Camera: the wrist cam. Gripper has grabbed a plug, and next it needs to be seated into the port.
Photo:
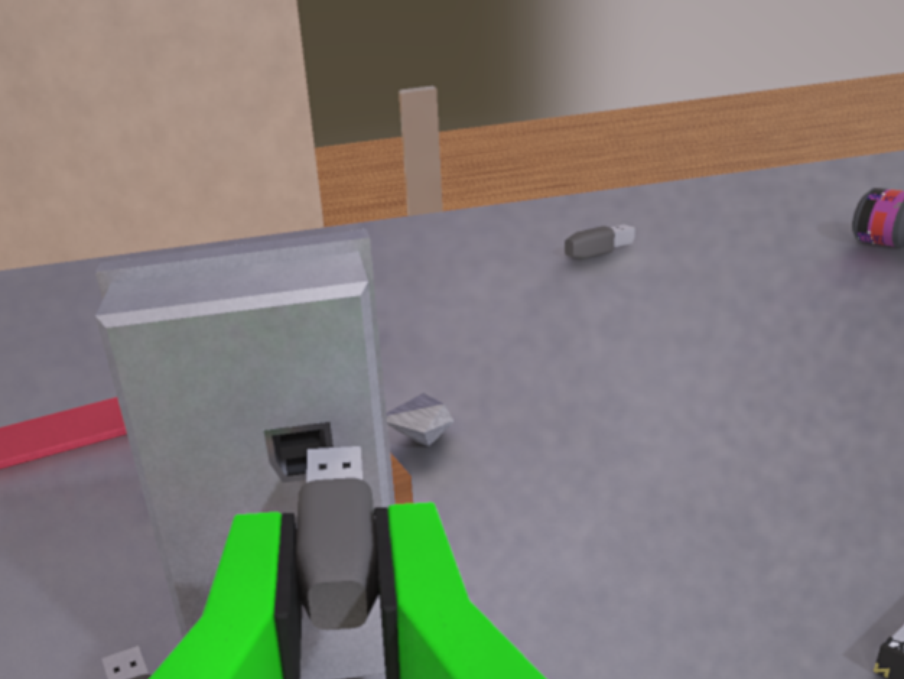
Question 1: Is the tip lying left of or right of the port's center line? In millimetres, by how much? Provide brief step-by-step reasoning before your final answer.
Tip at (335, 467), port at (301, 453)
Gap along the axis ≈ 6.4 mm
Pushed straight in, it lands at (333, 448)
Its miss has a component of 32.5 px right
Scale that way ≈ 6.25 px/mm
Offset = 32.5 / 6.25 = 5.2 mm
Answer: right, 5.2 mm
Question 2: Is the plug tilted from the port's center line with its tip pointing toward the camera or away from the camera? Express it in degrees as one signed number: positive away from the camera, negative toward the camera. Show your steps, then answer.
Tip at (335, 467)
30 mm back along its center line: (337, 587)
If it were straight, that would be at (351, 581)
The difference has a component of 5.7 px away from the camera
At about 6.4 px/mm, that's 5.7 / 6.4 = 0.9 mm
Its tail end leans asin(0.9 / 30) = 2° that way, so its tip points toward the camera
Answer: -2
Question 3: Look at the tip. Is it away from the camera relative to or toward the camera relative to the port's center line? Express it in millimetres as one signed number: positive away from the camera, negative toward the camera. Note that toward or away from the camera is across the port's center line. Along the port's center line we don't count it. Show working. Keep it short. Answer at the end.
Tip at (335, 467), port at (301, 453)
Gap along the axis ≈ 6.4 mm
Pushed straight in, it lands at (333, 448)
Its miss has a component of 1.2 px toward the camera
Scale that way ≈ 5.56 px/mm
Offset = 1.2 / 5.56 = 0.2 mm
Answer: -0.2
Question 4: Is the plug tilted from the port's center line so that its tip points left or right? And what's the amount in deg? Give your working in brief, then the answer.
Tip at (335, 467)
30 mm back along its center line: (337, 587)
If it were straight, that would be at (351, 581)
The difference has a component of 14.4 px left
At about 7.91 px/mm, that's 14.4 / 7.91 = 1.8 mm
Its tail end leans asin(1.8 / 30) = 3° that way, so its tip points right
Answer: right, 3 deg
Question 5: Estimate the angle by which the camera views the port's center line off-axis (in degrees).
28 deg
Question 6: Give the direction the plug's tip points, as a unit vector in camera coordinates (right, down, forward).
[-0.04, -0.56, 0.83]
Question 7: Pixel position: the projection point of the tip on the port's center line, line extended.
(302, 472)
